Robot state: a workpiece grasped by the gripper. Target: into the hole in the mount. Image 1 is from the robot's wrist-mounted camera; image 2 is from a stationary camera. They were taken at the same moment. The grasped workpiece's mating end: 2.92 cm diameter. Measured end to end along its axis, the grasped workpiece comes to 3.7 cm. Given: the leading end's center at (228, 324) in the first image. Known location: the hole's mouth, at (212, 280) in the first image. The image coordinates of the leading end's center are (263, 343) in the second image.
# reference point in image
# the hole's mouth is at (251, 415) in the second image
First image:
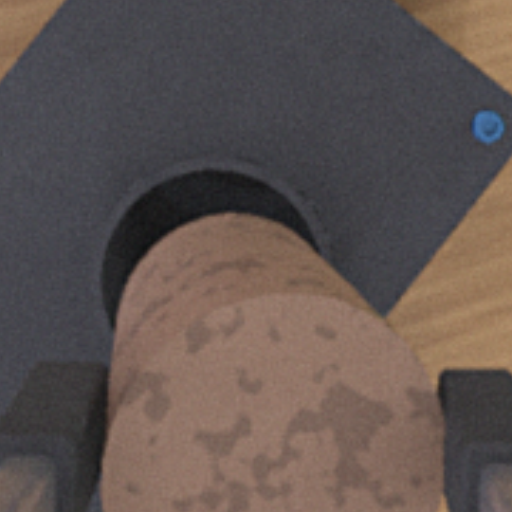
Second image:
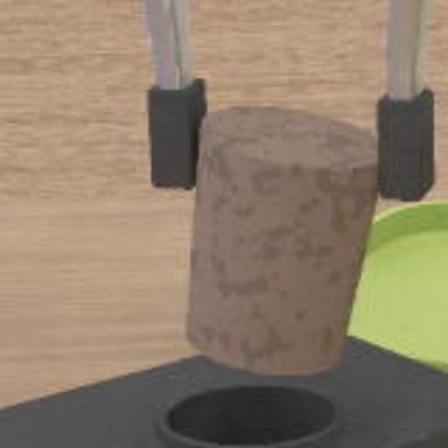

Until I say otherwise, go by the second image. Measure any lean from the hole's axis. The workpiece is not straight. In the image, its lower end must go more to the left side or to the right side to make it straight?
right
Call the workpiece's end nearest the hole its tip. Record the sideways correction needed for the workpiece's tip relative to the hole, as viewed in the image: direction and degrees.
Right, 10.2°
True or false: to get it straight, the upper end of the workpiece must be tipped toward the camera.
False
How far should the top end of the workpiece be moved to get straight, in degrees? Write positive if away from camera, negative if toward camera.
+3.1°
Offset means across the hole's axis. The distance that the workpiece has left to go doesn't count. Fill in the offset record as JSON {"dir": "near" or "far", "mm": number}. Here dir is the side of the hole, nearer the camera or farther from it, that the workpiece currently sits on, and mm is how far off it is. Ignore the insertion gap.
{"dir": "near", "mm": 1.9}
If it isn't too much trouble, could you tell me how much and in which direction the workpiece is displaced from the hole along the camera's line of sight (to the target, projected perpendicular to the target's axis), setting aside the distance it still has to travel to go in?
1.9 mm toward the camera
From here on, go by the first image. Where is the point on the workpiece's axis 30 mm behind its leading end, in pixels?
(267, 434)
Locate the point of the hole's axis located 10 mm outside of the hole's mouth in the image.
(205, 305)
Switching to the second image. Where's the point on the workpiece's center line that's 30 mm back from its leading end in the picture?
(288, 176)
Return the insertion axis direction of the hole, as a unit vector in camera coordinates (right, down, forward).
[0.01, 0.92, 0.40]
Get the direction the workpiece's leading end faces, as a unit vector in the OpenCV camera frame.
[-0.17, 0.89, 0.43]
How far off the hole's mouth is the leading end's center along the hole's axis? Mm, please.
13.5 mm
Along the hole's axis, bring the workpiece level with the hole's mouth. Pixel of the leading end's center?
(267, 418)
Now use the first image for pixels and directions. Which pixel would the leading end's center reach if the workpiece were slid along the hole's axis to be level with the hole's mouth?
(234, 288)
